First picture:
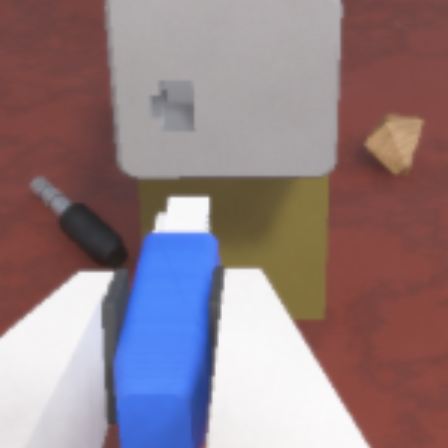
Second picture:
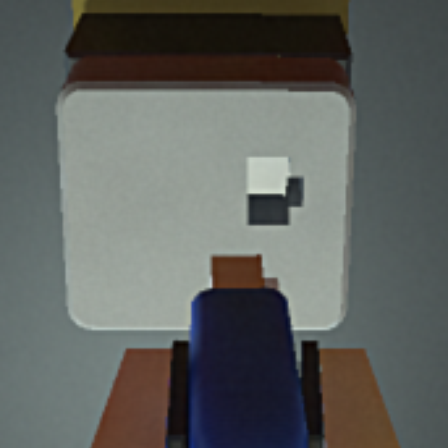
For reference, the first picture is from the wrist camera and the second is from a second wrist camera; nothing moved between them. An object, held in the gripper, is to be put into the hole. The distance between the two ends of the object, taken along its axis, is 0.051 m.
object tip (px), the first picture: (190,225)
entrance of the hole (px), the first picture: (177,106)
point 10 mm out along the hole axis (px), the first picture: (173,127)
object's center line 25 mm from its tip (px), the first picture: (176,311)
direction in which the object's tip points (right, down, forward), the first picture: [0.00, -0.45, 0.89]
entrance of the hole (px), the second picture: (268,191)
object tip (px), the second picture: (236,294)
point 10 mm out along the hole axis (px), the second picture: (270,213)
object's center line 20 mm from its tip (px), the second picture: (241,365)
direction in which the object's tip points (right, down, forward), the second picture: [-0.04, -0.43, 0.90]
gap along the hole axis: 45 mm
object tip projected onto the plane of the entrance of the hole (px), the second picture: (235,179)
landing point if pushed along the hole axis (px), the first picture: (203,115)
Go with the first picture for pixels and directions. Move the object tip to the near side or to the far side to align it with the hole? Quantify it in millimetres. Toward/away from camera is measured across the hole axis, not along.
1 mm to the near side
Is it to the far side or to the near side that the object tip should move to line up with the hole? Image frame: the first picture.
near side
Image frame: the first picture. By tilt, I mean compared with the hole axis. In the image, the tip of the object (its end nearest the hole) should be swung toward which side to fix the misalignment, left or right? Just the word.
left
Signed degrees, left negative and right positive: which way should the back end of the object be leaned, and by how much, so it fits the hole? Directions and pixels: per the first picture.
+2°
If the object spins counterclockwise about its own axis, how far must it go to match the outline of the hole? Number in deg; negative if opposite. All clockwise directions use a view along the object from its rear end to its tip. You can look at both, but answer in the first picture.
-1
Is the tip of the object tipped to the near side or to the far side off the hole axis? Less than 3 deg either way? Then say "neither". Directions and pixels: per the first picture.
neither
